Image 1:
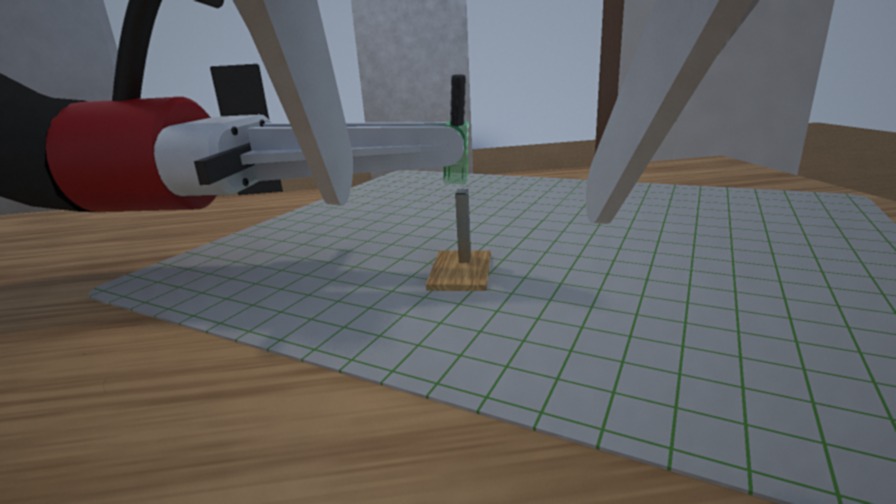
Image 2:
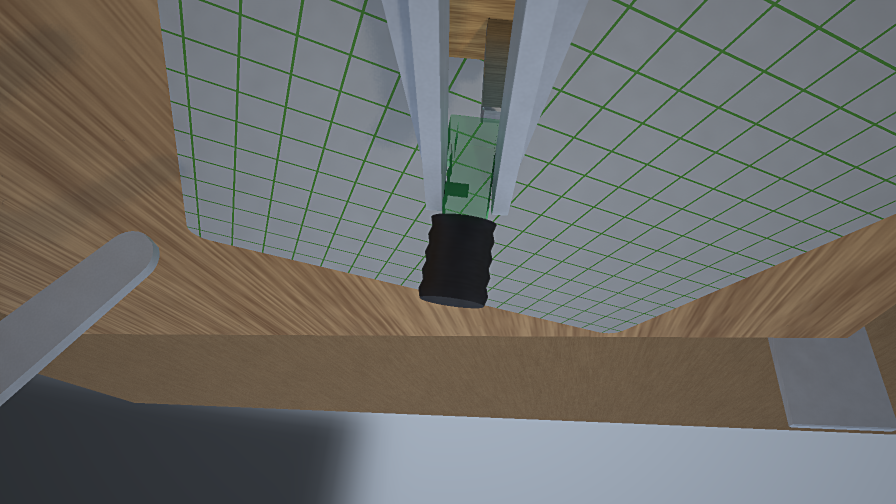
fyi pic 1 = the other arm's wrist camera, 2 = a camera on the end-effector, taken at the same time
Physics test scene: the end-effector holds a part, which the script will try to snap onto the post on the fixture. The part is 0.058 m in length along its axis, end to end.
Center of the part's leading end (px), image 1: (455, 179)
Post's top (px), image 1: (461, 190)
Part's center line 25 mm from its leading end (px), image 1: (456, 137)
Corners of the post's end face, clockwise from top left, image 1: (457, 188), (468, 188), (466, 193), (455, 193)
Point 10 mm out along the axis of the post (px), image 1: (461, 174)
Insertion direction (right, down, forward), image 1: [0.06, 0.93, 0.37]
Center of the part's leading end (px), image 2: (477, 130)
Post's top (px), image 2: (498, 117)
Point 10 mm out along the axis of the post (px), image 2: (497, 140)
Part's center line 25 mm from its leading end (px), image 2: (467, 197)
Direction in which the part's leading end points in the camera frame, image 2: [0.14, -0.91, 0.40]
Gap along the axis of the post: 9 mm
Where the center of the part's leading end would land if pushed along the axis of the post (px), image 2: (478, 110)
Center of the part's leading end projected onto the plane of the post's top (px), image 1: (456, 193)

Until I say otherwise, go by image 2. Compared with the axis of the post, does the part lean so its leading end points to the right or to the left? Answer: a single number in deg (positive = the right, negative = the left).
4

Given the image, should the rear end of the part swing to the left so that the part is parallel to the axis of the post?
No

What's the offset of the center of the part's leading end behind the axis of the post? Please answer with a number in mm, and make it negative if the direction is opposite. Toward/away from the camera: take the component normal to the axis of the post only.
-3

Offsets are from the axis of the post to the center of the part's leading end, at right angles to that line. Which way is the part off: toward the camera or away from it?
Toward the camera, 3 mm.

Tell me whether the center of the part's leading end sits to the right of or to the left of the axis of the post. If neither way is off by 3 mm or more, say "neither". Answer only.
Left

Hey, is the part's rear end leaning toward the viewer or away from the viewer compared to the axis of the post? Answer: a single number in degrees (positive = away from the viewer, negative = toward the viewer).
5

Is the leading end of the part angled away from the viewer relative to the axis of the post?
No

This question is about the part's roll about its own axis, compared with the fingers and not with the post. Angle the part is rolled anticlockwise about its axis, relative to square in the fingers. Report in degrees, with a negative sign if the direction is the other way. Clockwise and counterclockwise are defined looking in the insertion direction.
0

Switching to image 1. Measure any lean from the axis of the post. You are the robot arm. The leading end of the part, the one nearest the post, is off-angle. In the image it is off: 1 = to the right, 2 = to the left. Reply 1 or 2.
2

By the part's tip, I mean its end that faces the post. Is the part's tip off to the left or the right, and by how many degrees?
The left, 4°
